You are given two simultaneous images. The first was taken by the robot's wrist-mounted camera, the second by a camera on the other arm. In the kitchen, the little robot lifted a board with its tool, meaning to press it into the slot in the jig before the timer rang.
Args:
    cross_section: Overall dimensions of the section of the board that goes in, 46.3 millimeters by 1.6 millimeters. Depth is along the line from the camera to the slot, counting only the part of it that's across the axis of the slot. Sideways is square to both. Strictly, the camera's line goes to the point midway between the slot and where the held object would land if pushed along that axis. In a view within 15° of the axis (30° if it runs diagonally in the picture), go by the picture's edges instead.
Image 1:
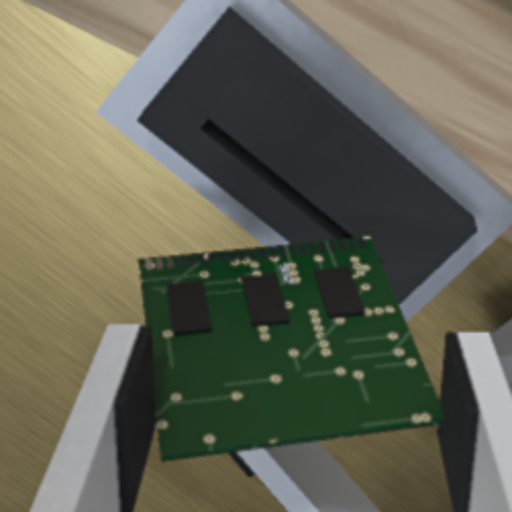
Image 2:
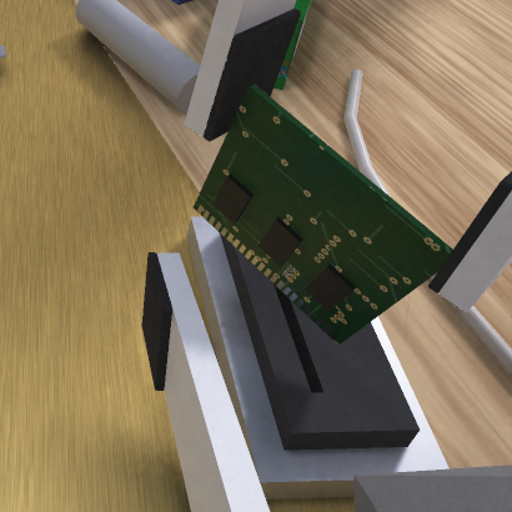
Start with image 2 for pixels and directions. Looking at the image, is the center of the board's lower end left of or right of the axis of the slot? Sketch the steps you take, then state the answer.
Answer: Leading end at (264, 271), slot at (288, 309)
Gap along the axis ≈ 13.3 mm
Pushed straight in, it lands at (252, 306)
Its miss has a component of 34.7 px left
Scale that way ≈ 4.17 px/mm
Offset = 34.7 / 4.17 = 8.3 mm
=> left
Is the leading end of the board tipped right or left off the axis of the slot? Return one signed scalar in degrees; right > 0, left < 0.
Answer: -10
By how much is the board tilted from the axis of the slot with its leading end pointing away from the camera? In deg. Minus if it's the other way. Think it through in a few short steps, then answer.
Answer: If it were straight, the board would be seen about 45° from end-on
It's seen about 29° from end-on
Its tail end leans 45 - 29 = 16° closer to the camera, so its leading end points farther from the camera
=> 16
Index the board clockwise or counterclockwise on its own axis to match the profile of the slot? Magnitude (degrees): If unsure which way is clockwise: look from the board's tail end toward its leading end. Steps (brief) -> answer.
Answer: Across its leading end, its midline runs from (195, 207) to (339, 342)
Matched to the slot, that would run from (249, 188) to (281, 365)
So it's rolled about 39° counterclockwise
=> clockwise, 39 deg
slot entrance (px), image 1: (294, 196)
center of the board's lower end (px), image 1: (256, 249)
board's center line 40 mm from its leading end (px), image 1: (295, 395)
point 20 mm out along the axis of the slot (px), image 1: (287, 237)
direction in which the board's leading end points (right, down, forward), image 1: [-0.21, -0.61, 0.77]
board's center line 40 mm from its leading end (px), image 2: (327, 192)
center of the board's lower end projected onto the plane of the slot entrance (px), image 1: (262, 222)
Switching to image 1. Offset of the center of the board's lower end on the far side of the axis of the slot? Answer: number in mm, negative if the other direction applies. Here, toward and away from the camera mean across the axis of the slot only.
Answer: 7.1
